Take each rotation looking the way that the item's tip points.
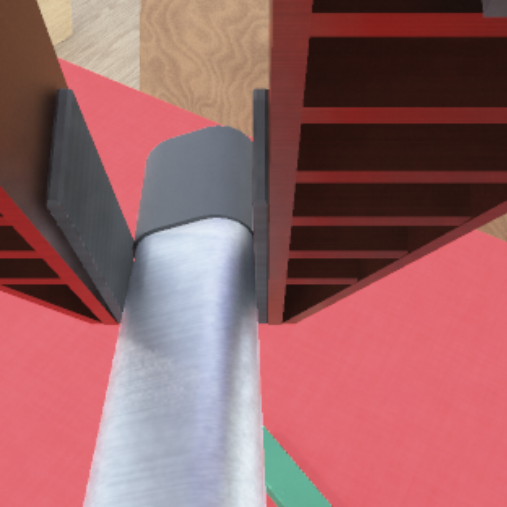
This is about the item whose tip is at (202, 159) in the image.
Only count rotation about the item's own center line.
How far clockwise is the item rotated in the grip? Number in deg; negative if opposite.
-20.3
